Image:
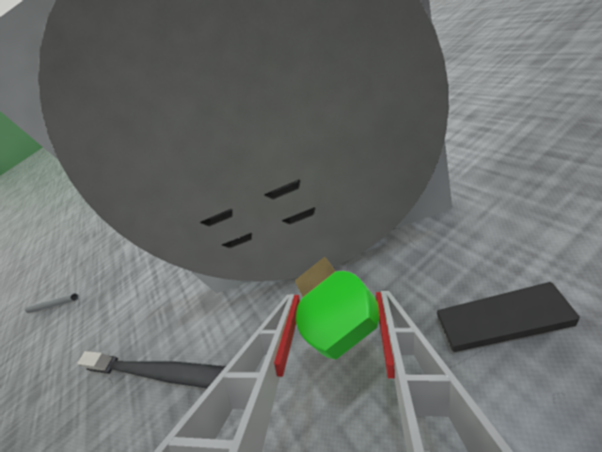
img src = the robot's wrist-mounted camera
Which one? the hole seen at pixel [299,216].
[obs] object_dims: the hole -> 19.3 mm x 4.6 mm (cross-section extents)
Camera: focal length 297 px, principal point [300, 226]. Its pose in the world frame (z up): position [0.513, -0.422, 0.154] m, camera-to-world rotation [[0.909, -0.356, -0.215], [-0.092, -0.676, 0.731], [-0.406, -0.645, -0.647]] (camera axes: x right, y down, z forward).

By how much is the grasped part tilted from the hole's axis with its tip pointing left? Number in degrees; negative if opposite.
+14
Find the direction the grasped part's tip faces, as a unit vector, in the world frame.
[-0.30, 0.94, -0.14]
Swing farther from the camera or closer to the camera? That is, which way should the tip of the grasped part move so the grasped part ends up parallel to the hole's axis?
Closer
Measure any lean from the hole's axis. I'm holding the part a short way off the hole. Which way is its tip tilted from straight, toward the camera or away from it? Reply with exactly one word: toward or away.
away
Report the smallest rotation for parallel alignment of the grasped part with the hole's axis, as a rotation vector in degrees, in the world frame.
[8, 0, -18]
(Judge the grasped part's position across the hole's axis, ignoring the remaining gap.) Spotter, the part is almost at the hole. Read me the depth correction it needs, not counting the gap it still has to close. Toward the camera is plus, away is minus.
+8.5 mm
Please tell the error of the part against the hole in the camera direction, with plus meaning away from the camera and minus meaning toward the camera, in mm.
+8.5 mm
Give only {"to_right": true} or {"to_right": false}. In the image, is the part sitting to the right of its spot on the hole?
{"to_right": true}
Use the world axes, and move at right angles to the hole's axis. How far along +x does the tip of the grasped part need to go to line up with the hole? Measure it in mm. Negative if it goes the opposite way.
+0.5
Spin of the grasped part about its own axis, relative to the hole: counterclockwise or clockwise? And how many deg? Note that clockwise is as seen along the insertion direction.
Counterclockwise, 8°
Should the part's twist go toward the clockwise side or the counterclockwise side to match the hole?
clockwise
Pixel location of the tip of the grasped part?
[311, 270]
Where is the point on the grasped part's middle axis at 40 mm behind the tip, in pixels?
[347, 332]
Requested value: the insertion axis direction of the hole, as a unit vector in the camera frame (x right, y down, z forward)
[-0.09, -0.68, 0.73]
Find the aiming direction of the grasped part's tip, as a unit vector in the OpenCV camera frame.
[-0.30, -0.44, 0.84]
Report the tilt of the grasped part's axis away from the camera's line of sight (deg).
41°
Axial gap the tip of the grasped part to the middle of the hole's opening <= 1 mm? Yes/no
No
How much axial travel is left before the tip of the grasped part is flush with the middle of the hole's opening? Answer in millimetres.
31.0 mm
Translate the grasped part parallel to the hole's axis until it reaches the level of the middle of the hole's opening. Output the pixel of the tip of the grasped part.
[305, 227]
